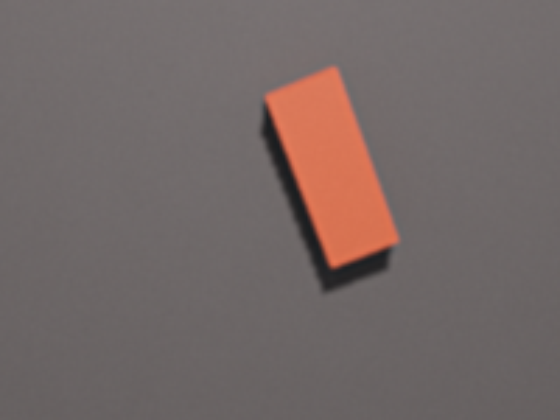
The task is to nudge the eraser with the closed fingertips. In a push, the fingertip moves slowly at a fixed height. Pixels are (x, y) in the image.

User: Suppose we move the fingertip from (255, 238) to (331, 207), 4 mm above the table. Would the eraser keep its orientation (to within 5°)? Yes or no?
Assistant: No
